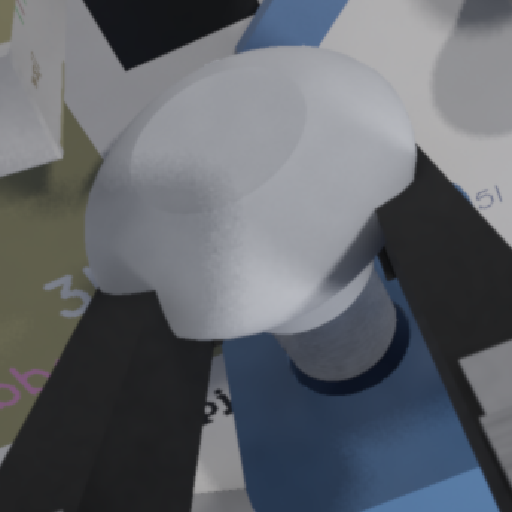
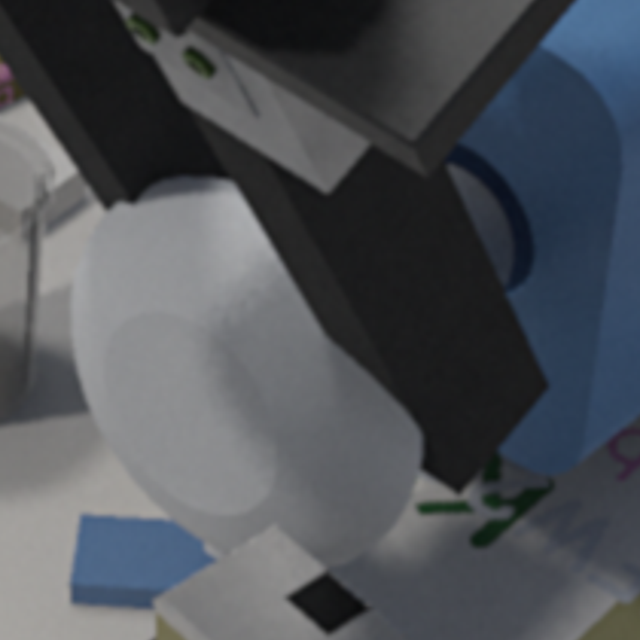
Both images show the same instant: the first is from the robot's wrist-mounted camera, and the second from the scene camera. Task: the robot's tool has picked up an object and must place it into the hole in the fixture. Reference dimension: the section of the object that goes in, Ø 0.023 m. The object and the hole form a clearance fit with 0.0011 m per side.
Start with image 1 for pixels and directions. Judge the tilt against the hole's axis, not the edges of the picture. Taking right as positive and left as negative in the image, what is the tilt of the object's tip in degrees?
6°
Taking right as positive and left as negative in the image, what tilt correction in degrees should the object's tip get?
-6°
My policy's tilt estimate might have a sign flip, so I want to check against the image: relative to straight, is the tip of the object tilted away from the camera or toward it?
The tip is tilted away from the camera.
